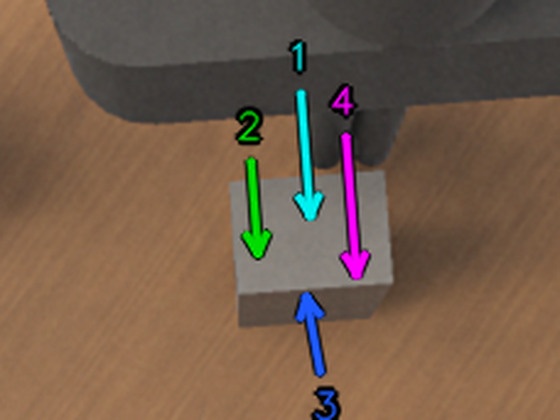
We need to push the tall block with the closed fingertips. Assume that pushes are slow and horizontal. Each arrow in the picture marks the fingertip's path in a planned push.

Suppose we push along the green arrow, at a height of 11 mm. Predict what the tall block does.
It slides, and turns counterclockwise by about 25° (seen from above).
